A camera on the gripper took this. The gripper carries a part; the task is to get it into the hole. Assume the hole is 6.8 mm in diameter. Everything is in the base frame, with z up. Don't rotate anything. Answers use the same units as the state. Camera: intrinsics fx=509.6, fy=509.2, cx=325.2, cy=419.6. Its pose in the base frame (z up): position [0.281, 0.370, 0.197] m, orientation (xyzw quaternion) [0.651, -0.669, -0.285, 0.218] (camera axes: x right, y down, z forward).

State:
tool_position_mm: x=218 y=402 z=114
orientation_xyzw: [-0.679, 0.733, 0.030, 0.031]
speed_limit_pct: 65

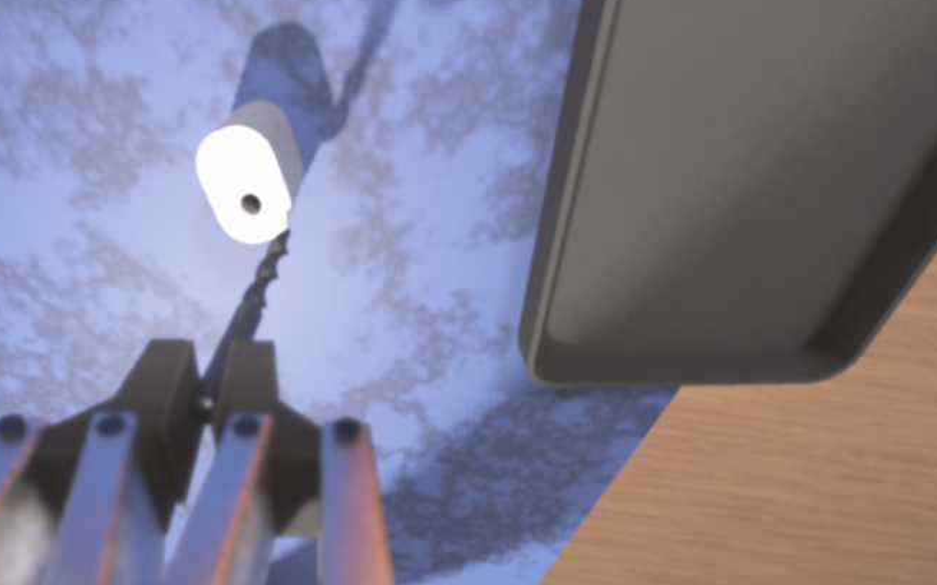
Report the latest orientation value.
[-0.679, 0.733, 0.030, 0.031]
